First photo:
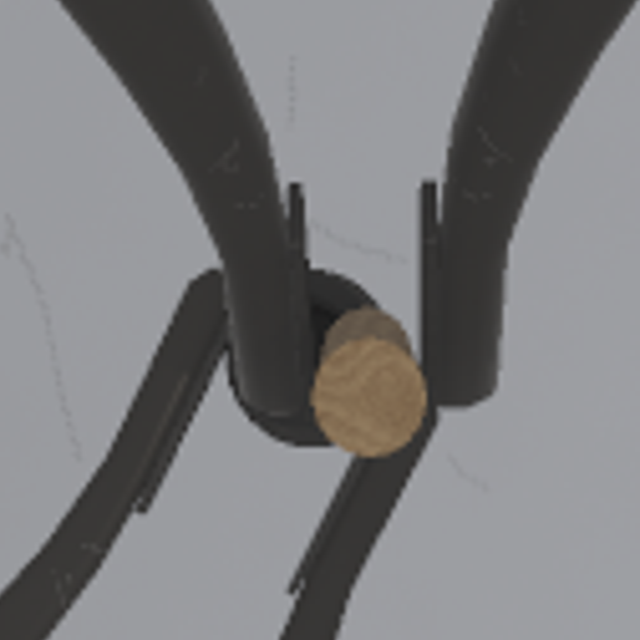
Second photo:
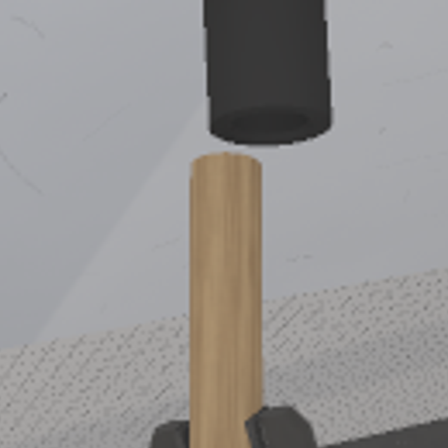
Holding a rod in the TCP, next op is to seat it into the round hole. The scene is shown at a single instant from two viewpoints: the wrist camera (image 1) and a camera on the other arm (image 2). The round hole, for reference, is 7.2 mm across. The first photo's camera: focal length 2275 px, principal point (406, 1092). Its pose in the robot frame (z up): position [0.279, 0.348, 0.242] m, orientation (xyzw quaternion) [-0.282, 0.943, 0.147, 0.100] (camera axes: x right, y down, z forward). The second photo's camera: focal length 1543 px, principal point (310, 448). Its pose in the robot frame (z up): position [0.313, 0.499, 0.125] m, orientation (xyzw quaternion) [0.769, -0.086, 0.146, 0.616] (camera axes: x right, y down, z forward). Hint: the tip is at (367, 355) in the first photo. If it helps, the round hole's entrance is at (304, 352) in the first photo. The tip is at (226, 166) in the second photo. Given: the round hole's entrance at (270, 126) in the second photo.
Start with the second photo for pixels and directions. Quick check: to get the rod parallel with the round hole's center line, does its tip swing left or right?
Left

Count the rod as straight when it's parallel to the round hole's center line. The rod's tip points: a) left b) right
b

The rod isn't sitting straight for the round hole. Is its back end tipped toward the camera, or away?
Toward

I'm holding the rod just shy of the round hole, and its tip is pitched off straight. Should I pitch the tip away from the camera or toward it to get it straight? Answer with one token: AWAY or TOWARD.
TOWARD

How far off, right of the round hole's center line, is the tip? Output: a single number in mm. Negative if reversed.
-4.4

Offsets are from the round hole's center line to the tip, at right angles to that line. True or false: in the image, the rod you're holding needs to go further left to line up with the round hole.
False
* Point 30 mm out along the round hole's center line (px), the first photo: (291, 337)
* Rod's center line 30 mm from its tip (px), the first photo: (368, 386)
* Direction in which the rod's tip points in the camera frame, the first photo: [-0.02, -0.37, 0.93]
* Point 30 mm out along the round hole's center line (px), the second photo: (288, 443)
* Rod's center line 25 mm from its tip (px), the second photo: (226, 423)
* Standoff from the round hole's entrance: 3.0 mm
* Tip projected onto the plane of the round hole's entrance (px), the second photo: (224, 135)
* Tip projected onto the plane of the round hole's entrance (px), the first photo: (367, 356)
